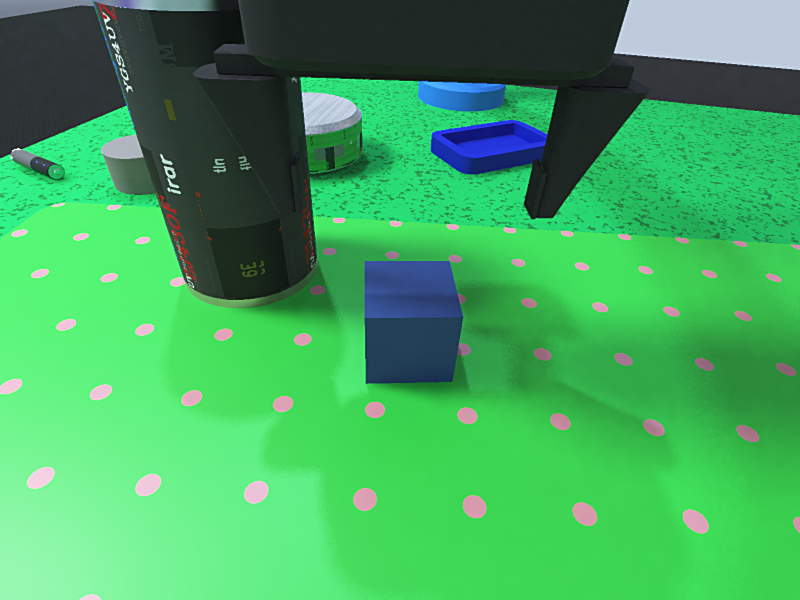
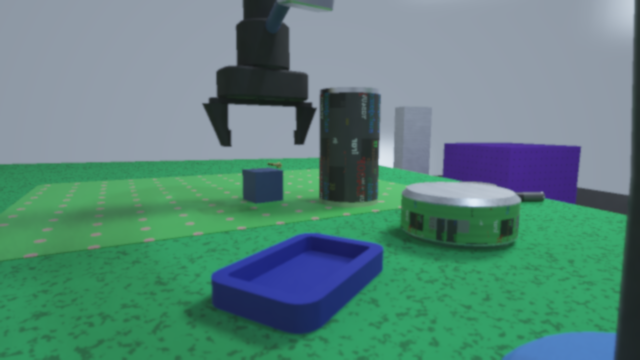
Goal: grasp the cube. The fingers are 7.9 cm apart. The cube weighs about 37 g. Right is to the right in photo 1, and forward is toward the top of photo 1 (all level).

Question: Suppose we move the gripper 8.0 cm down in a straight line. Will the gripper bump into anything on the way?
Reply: Yes
